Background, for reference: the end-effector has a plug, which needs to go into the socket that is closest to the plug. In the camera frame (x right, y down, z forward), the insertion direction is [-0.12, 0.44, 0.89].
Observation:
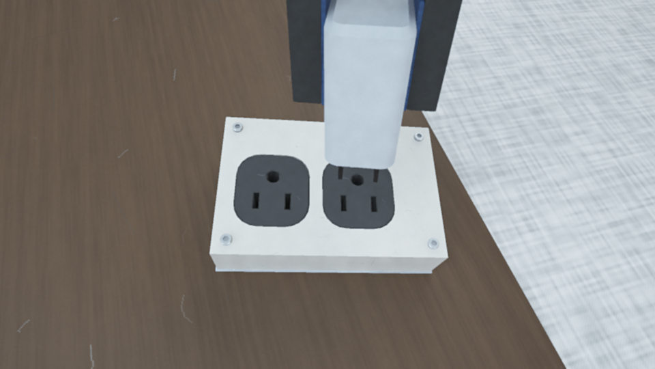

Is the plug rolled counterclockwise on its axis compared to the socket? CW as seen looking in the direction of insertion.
No
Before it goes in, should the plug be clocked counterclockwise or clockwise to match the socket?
counterclockwise
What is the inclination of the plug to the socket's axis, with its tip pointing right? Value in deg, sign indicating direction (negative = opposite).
11
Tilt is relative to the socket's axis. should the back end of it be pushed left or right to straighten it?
right
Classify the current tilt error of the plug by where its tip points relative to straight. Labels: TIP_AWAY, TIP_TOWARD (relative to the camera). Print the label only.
TIP_TOWARD
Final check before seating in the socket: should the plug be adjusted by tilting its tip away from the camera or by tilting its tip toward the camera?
It should be adjusted by tilting its tip 14° away from the camera.
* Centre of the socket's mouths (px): x=358, y=192
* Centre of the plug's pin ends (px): x=358, y=165
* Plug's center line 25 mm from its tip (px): x=363, y=110
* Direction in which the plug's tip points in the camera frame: [-0.01, 0.69, 0.72]
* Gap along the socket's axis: 20.0 mm
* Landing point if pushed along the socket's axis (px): x=350, y=189
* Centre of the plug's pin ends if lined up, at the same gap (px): x=367, y=168
